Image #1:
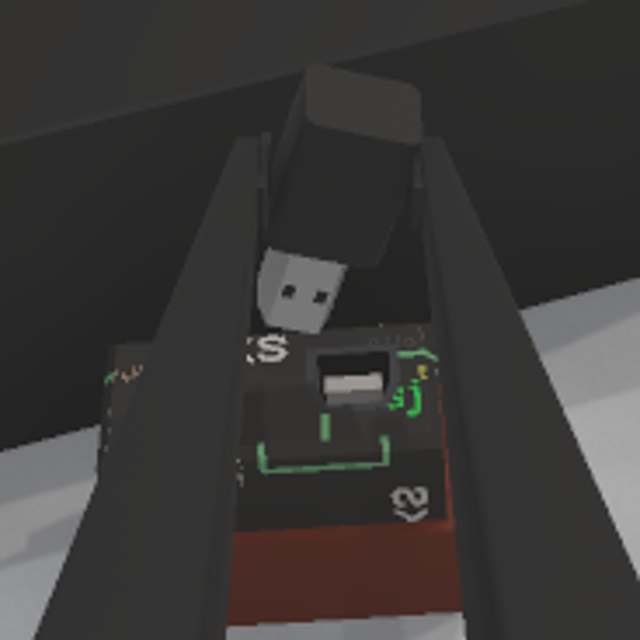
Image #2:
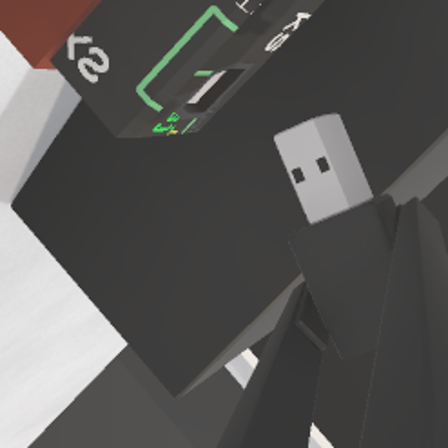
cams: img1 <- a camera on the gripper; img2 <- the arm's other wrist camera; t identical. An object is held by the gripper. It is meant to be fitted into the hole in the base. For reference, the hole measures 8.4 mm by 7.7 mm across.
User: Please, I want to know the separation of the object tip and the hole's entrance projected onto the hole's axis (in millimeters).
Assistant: 11.2 mm

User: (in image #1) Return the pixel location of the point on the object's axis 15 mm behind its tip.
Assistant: (327, 208)

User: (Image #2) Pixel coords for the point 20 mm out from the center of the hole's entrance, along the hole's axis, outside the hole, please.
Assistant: (313, 208)

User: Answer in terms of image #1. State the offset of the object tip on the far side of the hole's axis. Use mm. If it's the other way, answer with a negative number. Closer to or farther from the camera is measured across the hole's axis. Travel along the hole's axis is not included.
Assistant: +1.2

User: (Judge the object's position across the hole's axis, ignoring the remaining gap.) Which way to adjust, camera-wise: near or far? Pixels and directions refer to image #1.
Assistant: Near.

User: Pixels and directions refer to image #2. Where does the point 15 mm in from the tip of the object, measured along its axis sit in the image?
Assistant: (348, 234)

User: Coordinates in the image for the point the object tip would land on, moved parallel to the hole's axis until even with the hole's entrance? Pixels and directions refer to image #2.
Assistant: (244, 59)

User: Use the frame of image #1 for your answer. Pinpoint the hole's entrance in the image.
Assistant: (353, 378)

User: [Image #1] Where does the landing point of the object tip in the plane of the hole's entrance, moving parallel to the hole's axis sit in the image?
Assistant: (301, 376)

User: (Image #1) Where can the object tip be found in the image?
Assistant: (292, 307)

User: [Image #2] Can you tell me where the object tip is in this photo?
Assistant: (302, 125)

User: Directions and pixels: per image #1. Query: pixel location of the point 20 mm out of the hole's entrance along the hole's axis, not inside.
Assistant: (339, 250)

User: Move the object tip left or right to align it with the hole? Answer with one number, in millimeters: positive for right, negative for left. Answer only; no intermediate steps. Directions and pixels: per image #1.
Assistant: +5.8

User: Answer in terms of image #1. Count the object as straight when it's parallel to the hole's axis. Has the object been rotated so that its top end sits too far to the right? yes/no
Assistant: yes

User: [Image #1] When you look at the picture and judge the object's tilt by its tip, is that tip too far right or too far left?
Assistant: The tip is too far left.

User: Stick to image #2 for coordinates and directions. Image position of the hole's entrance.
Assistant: (211, 91)

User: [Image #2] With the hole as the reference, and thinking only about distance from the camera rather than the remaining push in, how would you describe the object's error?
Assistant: Closer to the camera than the target

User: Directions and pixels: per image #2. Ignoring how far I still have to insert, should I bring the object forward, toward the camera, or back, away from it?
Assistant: I should bring it back.
